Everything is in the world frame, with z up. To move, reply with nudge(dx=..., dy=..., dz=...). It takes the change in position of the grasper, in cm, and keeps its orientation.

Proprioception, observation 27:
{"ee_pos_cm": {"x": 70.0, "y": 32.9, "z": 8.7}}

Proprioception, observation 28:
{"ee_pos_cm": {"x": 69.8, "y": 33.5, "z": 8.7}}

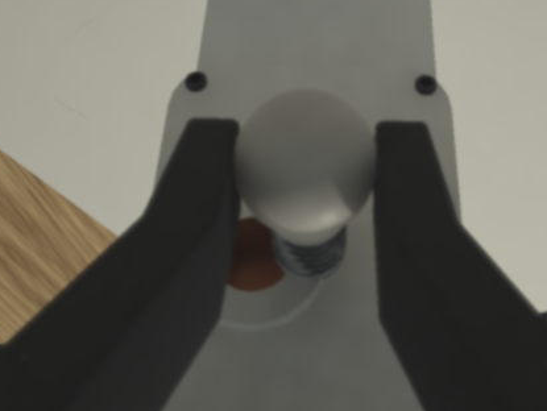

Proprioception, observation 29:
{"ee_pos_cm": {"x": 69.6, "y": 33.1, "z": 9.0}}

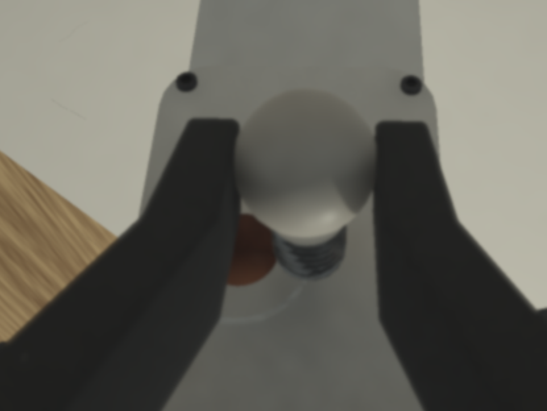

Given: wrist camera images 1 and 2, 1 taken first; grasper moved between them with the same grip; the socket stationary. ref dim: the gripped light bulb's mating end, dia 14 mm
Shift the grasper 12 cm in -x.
nudge(dx=-12.0, dy=0.0, dz=0.0)
